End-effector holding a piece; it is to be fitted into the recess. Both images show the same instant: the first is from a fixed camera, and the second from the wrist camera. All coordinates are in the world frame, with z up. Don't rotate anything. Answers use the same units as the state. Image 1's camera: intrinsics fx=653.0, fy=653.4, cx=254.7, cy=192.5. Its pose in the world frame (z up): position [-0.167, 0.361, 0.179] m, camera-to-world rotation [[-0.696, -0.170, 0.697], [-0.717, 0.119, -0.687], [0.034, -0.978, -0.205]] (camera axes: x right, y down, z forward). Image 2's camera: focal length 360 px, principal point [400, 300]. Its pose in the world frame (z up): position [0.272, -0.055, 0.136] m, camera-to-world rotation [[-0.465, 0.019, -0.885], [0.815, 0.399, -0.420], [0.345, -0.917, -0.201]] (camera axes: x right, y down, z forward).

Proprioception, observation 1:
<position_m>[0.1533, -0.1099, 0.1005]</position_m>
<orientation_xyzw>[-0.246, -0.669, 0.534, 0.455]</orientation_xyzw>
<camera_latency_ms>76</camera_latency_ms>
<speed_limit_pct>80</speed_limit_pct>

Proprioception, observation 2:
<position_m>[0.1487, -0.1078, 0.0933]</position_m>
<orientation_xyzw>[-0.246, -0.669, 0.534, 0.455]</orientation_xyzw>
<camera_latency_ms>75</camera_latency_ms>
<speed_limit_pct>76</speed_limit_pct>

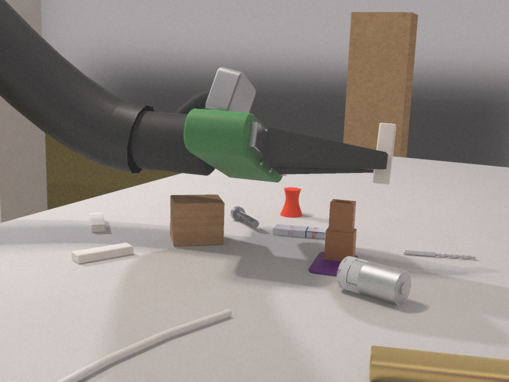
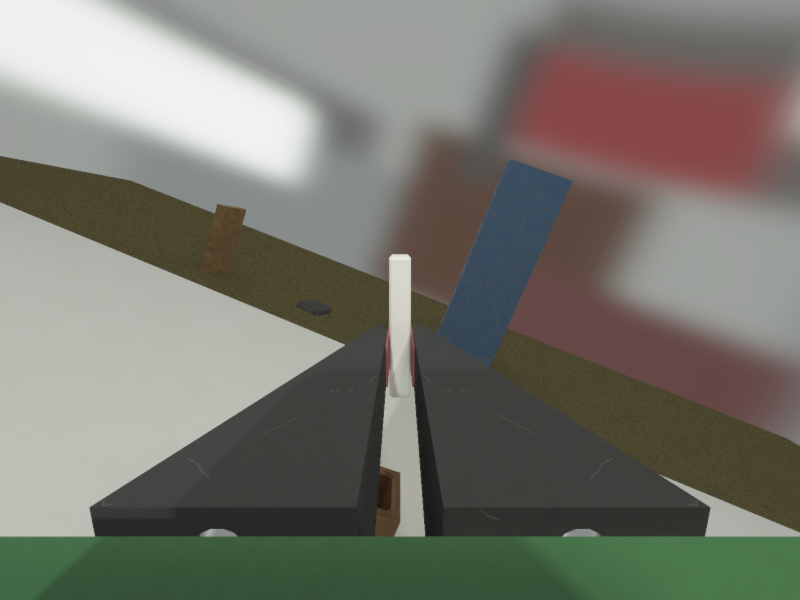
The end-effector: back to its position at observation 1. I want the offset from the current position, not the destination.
[0.0046, -0.0021, 0.0072]
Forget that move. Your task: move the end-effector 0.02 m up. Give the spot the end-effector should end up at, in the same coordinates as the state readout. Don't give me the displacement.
[0.1487, -0.1078, 0.1133]
